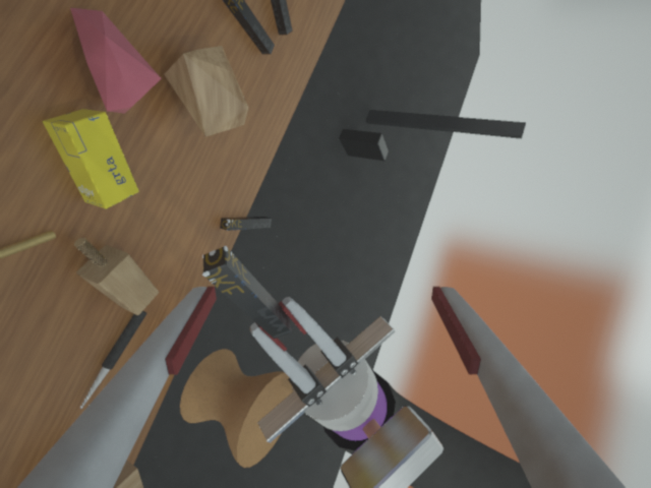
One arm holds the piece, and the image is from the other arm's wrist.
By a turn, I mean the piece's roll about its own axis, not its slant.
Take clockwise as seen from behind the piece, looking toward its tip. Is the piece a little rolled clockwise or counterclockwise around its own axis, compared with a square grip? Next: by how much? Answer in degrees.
22.8° counterclockwise
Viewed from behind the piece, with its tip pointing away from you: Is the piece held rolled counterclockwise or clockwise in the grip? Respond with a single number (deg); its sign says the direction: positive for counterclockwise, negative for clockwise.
+22.8
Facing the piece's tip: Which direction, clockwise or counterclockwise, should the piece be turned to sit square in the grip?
Counterclockwise
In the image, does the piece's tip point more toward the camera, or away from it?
Toward
